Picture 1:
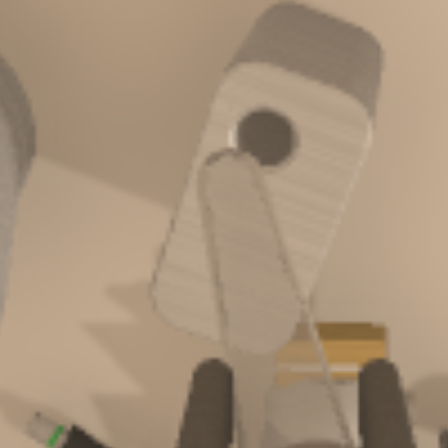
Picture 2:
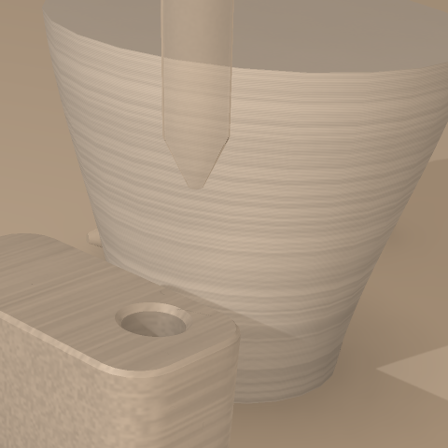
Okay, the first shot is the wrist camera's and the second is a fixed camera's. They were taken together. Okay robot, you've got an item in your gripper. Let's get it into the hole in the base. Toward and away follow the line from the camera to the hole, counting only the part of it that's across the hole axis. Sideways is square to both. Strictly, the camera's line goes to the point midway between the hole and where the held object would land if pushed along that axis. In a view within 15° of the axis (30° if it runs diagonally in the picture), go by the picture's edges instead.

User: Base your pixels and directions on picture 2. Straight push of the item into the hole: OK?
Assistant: Not yet. Tilt the item's tail end 4 degrees right and 14 degrees away from the camera, pivoting on its tip. Shift the item 6 mm left and 1 mm towards the camera. Then push it straight in.
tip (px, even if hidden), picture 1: (225, 162)
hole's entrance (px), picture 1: (263, 140)
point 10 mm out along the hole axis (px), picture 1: (256, 157)
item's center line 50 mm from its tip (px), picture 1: (253, 277)
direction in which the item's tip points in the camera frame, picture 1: [-0.14, -0.39, 0.91]
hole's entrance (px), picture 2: (154, 319)
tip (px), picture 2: (195, 185)
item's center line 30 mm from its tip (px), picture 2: (197, 28)
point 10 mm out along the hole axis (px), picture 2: (157, 269)
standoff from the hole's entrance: 26 mm
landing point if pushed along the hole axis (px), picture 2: (185, 319)
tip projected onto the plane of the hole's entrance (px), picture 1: (248, 116)
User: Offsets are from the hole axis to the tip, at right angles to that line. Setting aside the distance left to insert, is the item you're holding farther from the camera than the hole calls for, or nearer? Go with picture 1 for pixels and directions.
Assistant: Nearer
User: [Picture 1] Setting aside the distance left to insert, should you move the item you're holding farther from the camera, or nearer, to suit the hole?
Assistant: Farther
